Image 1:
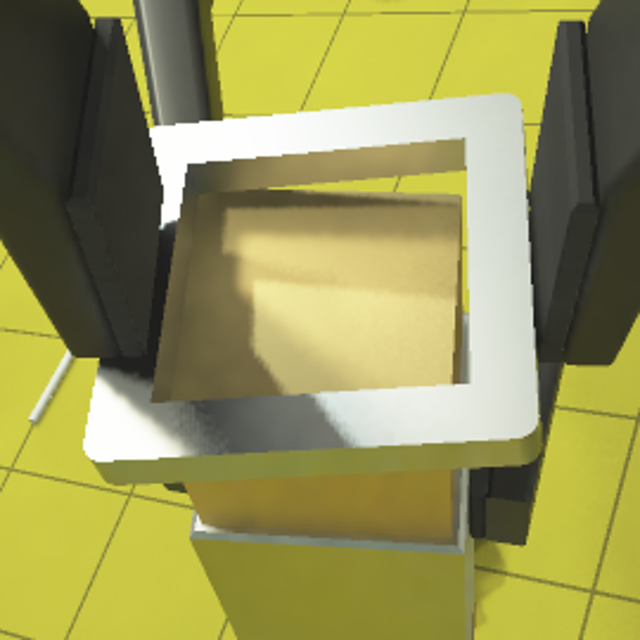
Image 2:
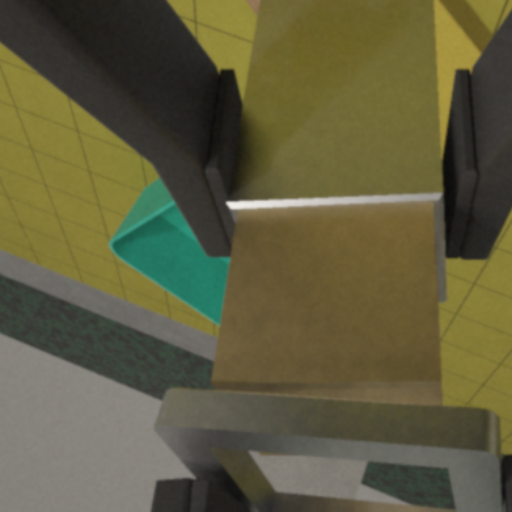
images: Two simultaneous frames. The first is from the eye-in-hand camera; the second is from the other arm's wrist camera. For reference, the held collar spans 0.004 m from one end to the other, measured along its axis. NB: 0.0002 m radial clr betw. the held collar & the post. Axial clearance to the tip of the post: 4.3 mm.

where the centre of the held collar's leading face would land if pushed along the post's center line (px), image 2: (352, 427)
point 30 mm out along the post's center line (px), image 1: (273, 80)

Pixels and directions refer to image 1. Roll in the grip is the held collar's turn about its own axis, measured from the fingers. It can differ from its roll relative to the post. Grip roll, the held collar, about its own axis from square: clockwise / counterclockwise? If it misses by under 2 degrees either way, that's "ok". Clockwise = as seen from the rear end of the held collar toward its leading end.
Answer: ok

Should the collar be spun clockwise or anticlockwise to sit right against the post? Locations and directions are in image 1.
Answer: clockwise

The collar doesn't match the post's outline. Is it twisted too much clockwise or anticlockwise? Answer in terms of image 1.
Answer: anticlockwise
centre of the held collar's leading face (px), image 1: (325, 294)

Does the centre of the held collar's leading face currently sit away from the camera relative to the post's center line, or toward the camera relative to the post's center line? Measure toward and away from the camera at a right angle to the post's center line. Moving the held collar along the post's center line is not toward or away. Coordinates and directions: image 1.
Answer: toward

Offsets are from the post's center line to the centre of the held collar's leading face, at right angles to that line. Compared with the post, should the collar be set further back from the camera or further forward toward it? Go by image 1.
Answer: Further back

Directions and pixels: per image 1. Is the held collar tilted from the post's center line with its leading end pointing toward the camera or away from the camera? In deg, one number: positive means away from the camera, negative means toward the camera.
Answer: -6

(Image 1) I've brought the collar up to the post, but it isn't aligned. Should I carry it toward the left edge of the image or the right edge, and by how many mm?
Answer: The left edge, 1 mm

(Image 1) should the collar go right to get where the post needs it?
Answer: no
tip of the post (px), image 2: (338, 423)
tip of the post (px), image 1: (315, 303)
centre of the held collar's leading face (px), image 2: (351, 463)
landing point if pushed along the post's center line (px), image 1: (330, 319)

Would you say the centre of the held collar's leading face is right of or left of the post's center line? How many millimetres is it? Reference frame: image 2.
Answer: right, 2 mm

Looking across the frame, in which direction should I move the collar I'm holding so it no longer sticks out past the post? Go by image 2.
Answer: To the left.
